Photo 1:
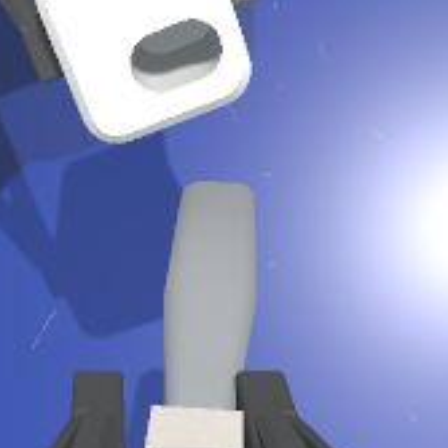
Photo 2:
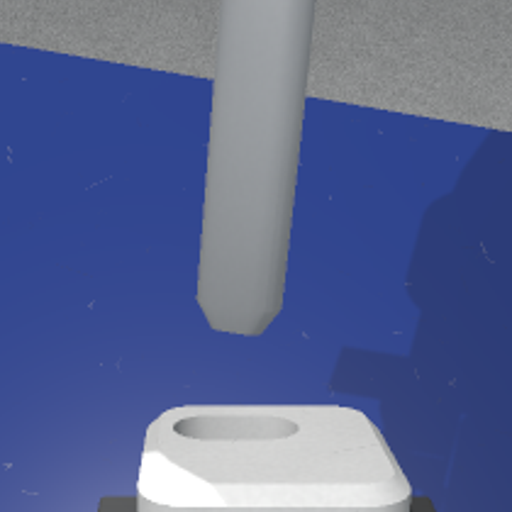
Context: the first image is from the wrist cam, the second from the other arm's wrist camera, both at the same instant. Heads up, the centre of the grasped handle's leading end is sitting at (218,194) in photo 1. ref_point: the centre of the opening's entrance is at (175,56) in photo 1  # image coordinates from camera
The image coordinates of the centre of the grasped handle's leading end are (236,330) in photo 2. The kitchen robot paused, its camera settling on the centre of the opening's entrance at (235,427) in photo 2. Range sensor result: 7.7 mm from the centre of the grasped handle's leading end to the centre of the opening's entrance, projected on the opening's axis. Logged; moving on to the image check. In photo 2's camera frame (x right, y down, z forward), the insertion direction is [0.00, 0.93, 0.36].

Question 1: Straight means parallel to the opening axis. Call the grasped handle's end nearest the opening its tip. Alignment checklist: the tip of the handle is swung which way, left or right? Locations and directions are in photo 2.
left

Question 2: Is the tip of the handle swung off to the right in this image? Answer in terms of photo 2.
No.

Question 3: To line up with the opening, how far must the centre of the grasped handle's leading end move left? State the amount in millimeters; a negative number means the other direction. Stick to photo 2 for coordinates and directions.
-0.1

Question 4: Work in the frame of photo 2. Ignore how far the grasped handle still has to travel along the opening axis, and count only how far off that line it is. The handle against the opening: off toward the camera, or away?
away

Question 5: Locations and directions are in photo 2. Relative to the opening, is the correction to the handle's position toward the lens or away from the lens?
Toward the lens

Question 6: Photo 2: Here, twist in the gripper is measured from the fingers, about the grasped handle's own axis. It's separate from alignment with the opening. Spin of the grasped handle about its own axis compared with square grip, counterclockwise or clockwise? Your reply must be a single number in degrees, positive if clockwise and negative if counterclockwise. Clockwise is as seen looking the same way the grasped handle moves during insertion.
0

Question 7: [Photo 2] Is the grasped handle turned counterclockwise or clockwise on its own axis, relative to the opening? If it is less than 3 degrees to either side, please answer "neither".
Clockwise
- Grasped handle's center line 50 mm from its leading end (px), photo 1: (208,314)
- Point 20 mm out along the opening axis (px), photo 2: (237,273)
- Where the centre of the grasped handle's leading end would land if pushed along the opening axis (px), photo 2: (235,379)
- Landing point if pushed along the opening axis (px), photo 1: (216,181)

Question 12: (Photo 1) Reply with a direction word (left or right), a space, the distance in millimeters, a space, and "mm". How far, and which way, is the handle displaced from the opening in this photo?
right 8.4 mm

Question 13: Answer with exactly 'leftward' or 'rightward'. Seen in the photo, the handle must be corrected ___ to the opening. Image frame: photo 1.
leftward
